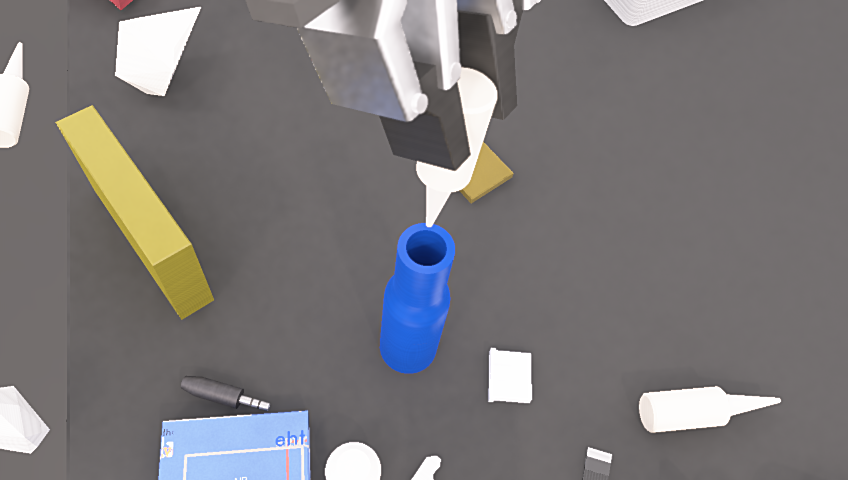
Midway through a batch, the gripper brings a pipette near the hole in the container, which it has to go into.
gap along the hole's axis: 10.5 mm
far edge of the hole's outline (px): (429,230)
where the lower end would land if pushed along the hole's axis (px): (426,239)
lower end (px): (429,224)
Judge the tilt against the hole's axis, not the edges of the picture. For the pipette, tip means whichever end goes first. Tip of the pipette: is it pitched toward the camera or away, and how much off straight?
Toward, 5.7°
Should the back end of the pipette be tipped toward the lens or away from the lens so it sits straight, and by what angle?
Toward the lens, 5.7°
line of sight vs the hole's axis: 28.9°
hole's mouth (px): (426,247)
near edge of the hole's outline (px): (423,265)
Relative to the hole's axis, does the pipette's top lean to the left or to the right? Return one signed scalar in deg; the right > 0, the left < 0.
3.0
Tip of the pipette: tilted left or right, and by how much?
Left by 3.0°
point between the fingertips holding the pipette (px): (456,129)
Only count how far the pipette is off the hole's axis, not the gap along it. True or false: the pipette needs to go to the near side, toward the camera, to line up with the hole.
True
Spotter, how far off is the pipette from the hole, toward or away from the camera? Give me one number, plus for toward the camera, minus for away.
-3.6 mm
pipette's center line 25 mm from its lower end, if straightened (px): (436,185)
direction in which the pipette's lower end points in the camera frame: [-0.15, 0.56, 0.82]
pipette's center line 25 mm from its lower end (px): (441,180)
